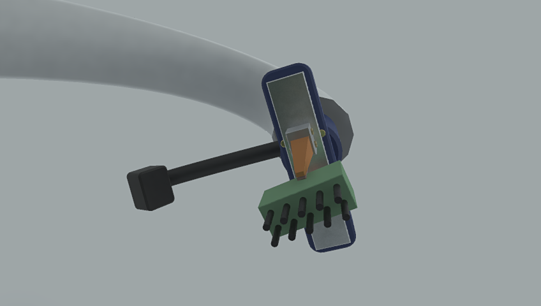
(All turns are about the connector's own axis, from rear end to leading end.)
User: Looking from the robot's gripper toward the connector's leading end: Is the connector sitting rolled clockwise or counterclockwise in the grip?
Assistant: clockwise
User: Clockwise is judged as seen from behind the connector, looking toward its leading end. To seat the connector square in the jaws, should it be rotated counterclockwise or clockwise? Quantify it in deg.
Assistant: counterclockwise, 8 degrees
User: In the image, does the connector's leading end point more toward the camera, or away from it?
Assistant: toward
